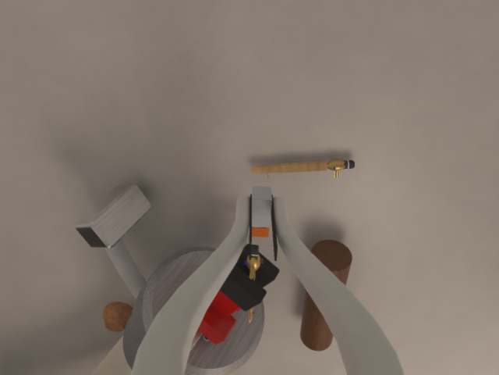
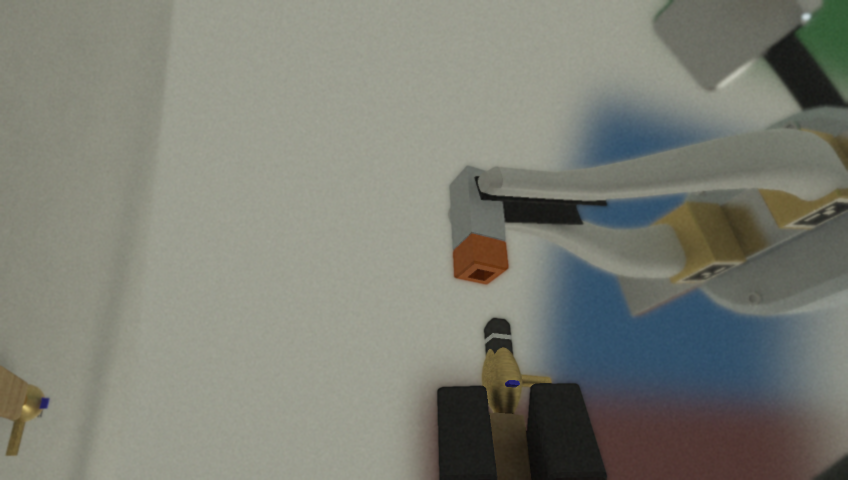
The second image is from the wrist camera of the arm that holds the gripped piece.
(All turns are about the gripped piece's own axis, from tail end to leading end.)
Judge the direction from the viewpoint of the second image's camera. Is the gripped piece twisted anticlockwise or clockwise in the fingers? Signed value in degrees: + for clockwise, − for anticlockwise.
21.8

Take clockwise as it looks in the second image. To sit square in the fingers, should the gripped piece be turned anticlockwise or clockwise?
Anticlockwise
